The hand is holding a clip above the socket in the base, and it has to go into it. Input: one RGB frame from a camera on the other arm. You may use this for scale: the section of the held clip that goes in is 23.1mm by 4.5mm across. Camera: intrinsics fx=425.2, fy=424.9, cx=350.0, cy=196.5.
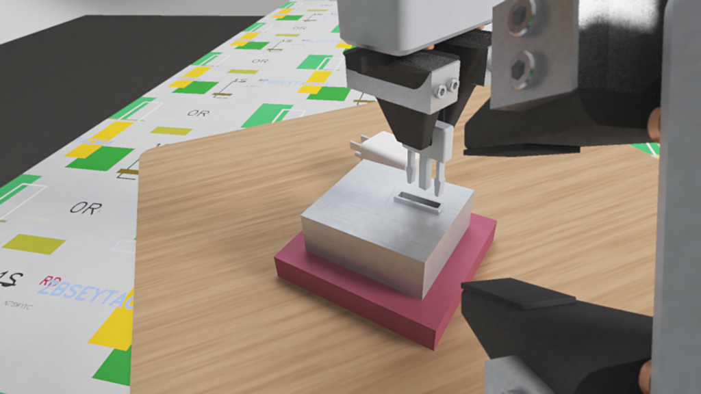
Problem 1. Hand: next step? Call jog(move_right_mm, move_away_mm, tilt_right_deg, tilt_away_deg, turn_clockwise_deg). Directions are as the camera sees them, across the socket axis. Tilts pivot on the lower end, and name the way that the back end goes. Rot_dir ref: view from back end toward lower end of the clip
jog(-2.6, 2.4, 2, -1, -15)
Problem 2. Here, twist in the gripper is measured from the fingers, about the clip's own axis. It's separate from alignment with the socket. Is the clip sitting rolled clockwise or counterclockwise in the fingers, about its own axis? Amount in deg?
0.0°
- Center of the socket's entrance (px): (419, 199)
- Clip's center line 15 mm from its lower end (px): (425, 163)
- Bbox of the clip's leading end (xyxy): [406, 179, 443, 197]
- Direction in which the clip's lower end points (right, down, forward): [0.07, 0.82, 0.57]
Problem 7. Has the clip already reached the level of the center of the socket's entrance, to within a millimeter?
No
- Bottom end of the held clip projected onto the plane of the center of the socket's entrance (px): (423, 202)
